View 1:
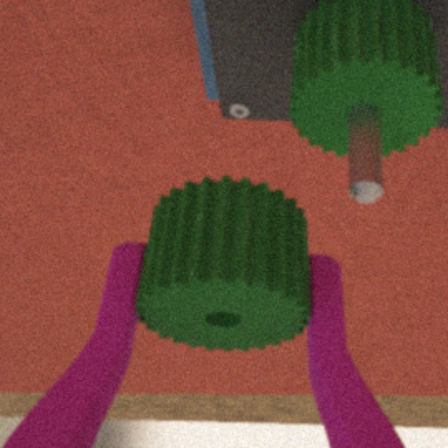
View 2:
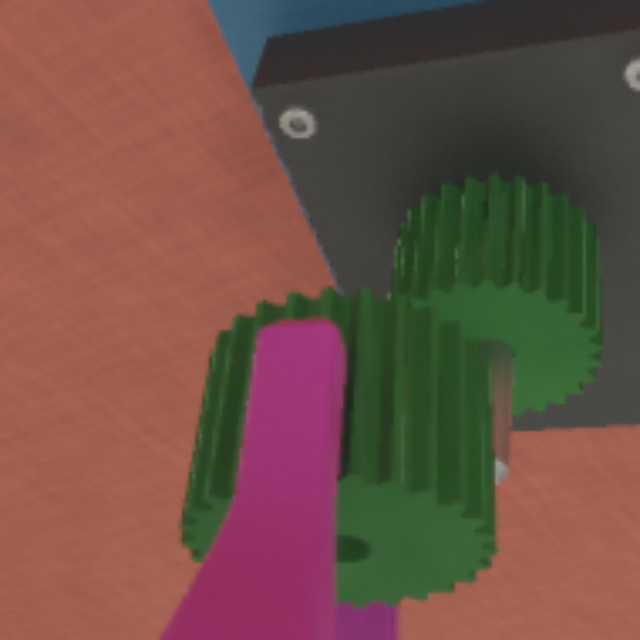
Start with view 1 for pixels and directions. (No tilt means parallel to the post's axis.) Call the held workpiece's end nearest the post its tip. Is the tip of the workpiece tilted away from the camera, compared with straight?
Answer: Yes
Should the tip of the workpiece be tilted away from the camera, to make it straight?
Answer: No
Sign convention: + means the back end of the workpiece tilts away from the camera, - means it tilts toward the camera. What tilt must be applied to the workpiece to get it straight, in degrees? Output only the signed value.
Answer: +3.8
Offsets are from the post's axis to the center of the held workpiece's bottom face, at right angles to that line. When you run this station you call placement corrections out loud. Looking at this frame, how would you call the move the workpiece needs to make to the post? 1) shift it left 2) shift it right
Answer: 2
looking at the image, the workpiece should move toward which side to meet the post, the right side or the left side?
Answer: the right side
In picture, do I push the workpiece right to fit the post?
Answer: Yes
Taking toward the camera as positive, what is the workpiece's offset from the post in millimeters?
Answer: -10.2 mm
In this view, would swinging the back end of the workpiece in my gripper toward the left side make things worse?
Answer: No
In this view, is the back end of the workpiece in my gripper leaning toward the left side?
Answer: No
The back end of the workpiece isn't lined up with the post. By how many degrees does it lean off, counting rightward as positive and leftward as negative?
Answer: +3.7°
